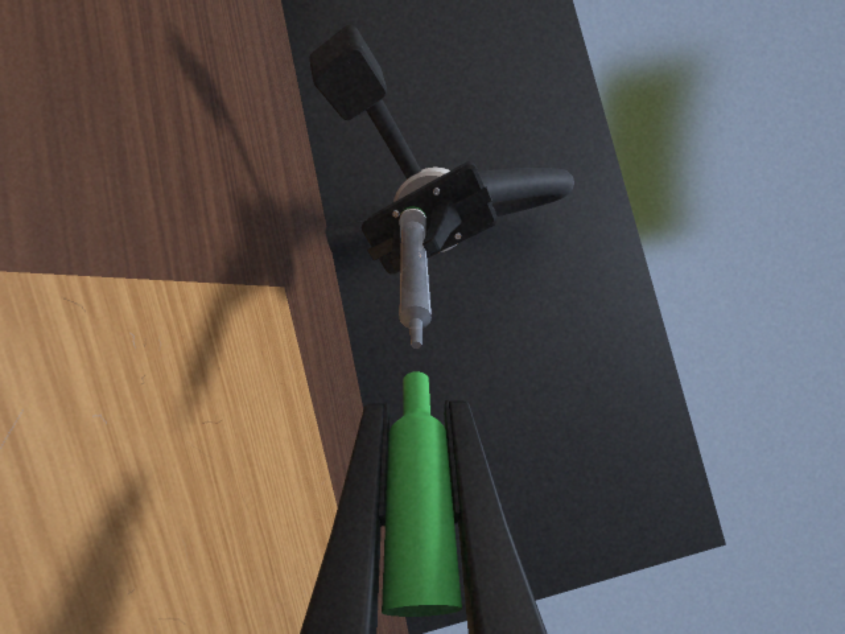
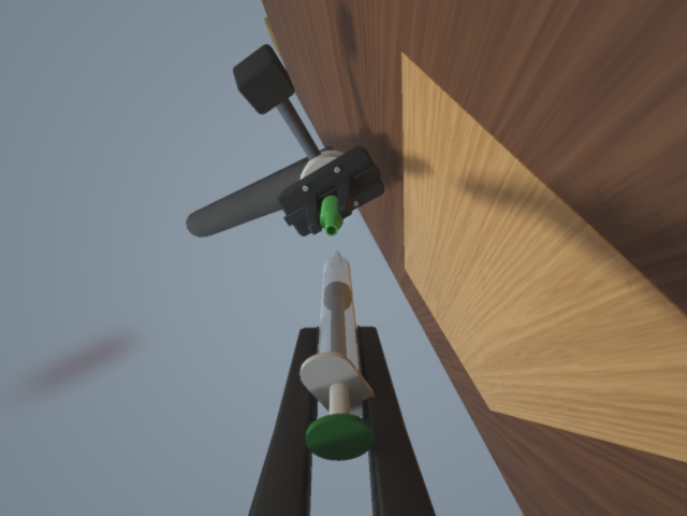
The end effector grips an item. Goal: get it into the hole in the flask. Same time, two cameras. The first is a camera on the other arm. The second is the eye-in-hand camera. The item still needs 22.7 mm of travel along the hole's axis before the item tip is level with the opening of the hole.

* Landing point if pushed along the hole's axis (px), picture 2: (336, 240)
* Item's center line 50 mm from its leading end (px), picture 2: (337, 302)
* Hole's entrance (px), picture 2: (331, 230)
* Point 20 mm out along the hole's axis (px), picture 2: (331, 242)
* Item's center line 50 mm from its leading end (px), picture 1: (414, 273)
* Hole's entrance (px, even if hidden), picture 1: (416, 378)
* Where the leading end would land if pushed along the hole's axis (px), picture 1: (417, 391)
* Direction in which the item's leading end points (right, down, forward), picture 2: [-0.03, -0.44, 0.90]
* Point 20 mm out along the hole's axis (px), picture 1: (414, 337)
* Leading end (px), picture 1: (416, 345)
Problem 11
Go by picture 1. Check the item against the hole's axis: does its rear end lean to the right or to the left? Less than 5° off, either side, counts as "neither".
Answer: neither
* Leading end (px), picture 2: (336, 254)
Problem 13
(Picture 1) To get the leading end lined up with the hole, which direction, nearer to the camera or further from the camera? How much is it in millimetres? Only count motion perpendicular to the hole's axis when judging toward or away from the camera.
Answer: Nearer, 8 mm
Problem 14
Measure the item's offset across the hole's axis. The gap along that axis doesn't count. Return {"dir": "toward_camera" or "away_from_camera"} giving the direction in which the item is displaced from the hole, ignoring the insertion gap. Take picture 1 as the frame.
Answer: {"dir": "away_from_camera"}
